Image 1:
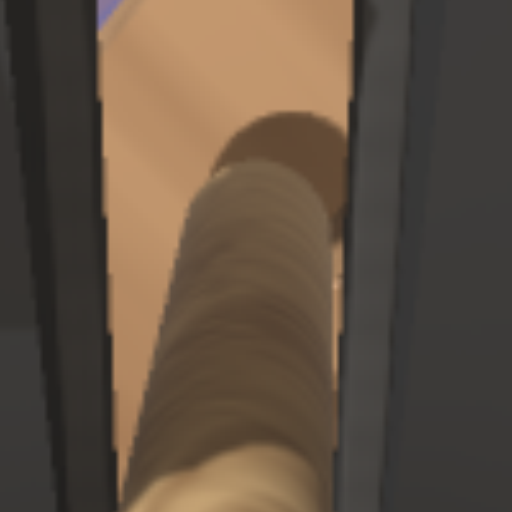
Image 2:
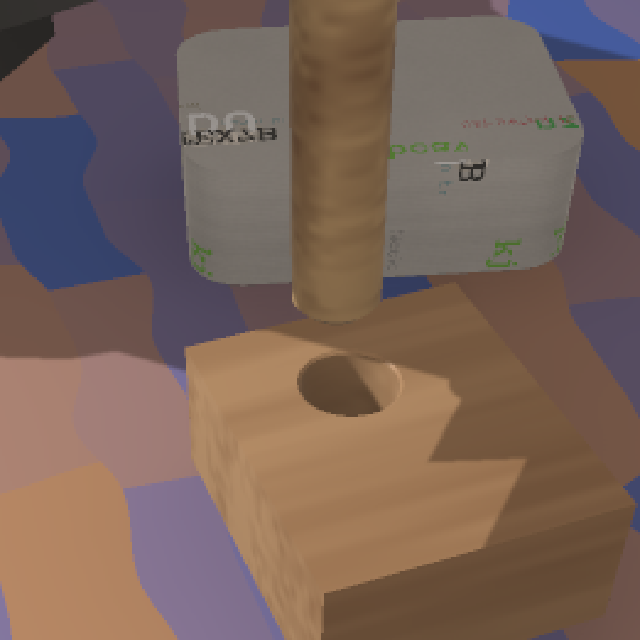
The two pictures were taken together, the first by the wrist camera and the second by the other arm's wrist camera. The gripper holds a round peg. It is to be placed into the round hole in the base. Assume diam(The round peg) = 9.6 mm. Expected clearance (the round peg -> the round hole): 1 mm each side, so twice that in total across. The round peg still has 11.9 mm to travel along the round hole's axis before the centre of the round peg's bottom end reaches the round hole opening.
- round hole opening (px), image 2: (349, 382)
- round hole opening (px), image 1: (290, 210)
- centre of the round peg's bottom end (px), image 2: (336, 304)
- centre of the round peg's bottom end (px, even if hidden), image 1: (257, 238)
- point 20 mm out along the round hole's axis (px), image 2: (358, 227)
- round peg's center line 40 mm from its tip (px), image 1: (232, 465)

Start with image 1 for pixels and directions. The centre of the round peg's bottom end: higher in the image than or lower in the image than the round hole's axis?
higher

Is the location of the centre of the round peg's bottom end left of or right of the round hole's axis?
left

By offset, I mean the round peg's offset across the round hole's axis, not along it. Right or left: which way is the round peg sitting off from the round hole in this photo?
left
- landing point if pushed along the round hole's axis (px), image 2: (332, 392)
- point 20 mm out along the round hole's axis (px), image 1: (299, 295)

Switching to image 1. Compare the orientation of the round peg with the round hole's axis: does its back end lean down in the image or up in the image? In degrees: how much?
0 degrees
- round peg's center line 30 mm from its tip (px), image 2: (342, 29)

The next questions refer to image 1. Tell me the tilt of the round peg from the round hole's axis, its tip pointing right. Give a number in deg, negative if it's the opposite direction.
2
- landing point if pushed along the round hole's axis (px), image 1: (254, 192)
